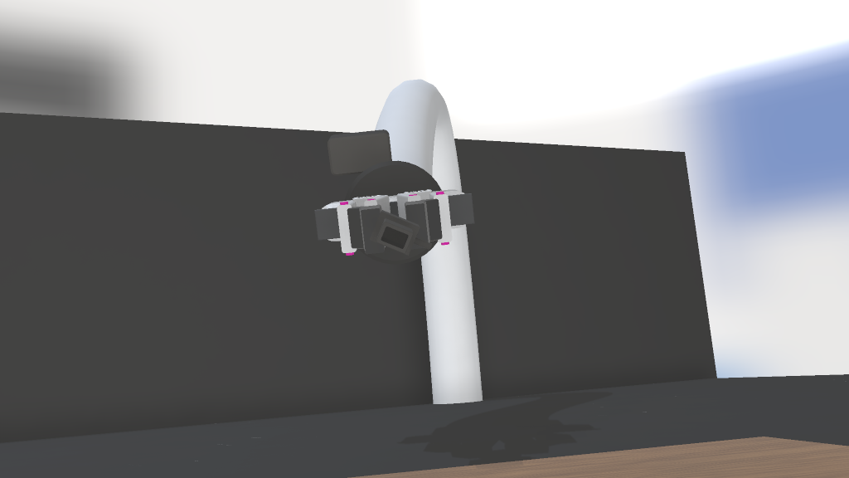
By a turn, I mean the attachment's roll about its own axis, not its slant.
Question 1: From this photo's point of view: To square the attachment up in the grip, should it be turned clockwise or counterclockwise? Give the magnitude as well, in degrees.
counterclockwise, 28.3 degrees
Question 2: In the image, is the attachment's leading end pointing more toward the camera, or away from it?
toward
